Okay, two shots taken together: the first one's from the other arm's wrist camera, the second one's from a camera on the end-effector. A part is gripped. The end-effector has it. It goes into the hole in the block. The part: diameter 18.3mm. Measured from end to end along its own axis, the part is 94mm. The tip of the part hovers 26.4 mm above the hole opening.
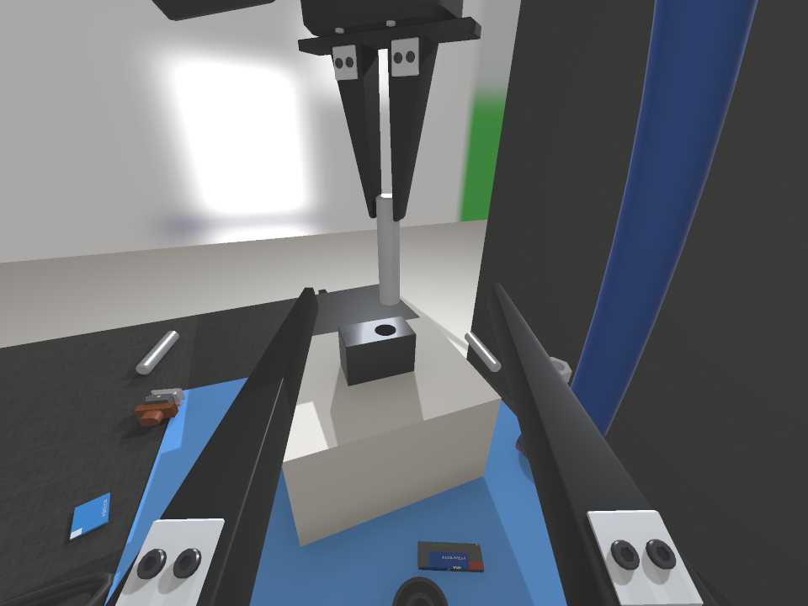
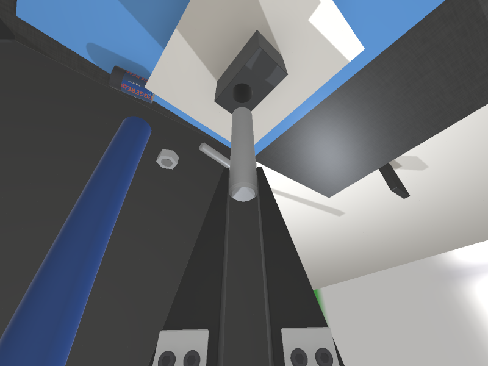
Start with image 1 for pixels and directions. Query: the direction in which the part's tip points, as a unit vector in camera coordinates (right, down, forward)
[-0.01, 0.87, 0.50]

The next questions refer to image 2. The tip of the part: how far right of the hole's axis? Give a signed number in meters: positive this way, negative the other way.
-0.0004

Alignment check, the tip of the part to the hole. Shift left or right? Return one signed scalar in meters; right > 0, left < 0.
0.0004

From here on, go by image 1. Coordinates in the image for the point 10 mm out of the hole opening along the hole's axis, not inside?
x=385, y=320

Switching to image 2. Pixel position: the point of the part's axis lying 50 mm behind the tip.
x=242, y=149

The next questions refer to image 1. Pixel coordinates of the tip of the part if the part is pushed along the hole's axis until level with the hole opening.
x=389, y=326

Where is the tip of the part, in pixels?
x=389, y=302

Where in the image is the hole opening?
x=385, y=329

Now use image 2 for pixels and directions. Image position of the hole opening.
x=242, y=93

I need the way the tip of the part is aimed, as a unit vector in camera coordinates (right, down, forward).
[-0.02, -0.73, 0.69]

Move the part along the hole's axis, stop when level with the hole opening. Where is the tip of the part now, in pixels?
x=241, y=100

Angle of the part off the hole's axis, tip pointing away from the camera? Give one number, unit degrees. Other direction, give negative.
3

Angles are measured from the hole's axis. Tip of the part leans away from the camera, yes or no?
Yes

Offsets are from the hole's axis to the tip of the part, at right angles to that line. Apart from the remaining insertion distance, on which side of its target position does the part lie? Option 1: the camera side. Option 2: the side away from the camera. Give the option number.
2

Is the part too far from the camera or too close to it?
Too far from the camera, by 7.0 mm.

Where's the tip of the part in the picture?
x=242, y=115

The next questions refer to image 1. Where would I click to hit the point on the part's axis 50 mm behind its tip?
x=388, y=250

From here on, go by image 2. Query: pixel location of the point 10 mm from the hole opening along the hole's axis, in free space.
x=242, y=98
